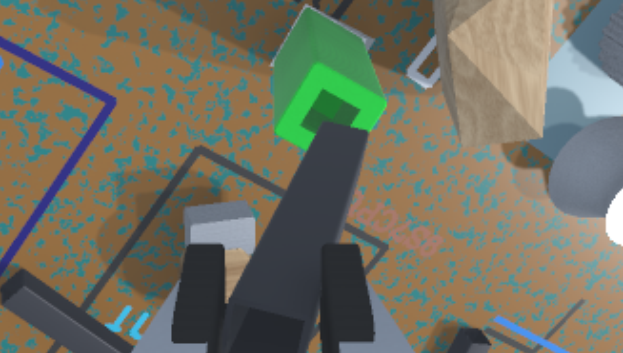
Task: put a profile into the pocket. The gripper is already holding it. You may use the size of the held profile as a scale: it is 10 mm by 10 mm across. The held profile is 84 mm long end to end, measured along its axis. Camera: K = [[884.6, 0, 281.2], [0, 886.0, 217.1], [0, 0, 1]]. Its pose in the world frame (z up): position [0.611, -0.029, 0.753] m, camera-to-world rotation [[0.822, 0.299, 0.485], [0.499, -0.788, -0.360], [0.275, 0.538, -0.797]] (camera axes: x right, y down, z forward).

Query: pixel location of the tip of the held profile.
(340, 148)

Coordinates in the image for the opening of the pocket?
(330, 117)

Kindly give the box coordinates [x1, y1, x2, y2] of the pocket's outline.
[299, 88, 360, 146]

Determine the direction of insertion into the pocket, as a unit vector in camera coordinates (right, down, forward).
[-0.01, -0.42, 0.91]

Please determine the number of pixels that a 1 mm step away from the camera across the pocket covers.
4.1

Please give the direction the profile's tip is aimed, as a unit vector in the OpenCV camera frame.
[0.17, -0.34, 0.92]

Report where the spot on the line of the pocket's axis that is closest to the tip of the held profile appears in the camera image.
(337, 157)

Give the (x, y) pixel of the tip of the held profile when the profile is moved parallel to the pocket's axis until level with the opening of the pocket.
(333, 109)

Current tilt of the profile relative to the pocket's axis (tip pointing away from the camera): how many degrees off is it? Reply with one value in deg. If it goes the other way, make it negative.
7

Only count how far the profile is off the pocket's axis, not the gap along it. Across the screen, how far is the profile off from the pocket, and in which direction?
1.0 mm to the right

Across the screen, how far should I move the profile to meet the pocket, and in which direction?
1.0 mm to the left

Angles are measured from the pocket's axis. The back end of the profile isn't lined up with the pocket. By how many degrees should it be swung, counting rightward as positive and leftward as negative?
+9°

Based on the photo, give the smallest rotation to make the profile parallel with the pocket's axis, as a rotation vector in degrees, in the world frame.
[-1, 11, 0]

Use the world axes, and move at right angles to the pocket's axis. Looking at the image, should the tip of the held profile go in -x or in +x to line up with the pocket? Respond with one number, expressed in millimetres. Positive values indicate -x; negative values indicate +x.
-0.4

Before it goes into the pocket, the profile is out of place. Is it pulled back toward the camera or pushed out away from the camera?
Pulled back

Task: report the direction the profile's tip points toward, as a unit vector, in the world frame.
[0.49, 0.02, -0.87]

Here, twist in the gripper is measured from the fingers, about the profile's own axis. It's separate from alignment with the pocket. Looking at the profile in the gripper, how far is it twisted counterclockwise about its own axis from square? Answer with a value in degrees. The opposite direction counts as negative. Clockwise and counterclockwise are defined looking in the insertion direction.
-10

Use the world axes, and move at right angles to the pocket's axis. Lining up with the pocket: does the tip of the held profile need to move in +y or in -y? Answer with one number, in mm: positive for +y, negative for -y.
-2.1

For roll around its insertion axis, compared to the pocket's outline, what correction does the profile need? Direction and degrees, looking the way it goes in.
Clockwise 20°

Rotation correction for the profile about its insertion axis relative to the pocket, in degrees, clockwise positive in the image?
+20
